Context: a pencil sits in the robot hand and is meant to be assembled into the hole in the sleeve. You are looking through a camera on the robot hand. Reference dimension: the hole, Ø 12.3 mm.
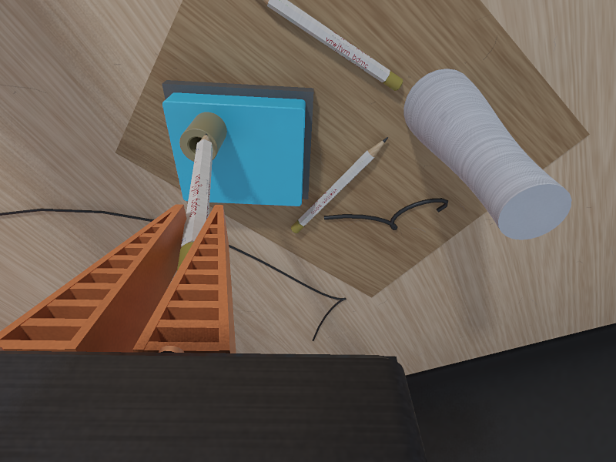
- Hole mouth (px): (198, 146)
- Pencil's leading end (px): (206, 134)
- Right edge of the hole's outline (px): (208, 146)
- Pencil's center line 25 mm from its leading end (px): (204, 151)
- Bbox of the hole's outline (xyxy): [188, 137, 208, 155]
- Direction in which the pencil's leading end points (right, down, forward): [-0.20, -0.60, 0.77]
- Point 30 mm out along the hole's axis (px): (184, 169)
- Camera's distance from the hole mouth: 23.3 cm
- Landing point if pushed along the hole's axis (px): (207, 132)
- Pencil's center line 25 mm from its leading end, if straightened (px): (195, 151)
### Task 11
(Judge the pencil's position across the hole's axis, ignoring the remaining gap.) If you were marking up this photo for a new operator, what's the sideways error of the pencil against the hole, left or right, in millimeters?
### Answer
Right, 7 mm
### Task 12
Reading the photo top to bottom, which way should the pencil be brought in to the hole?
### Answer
Toward the bottom
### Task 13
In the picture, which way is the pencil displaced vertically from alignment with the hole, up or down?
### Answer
Up
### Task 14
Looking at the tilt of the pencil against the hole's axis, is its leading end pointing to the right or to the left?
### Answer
Left
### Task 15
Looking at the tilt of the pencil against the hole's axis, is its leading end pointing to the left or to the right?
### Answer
Left
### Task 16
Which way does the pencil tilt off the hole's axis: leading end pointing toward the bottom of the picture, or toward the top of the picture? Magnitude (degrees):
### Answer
0°
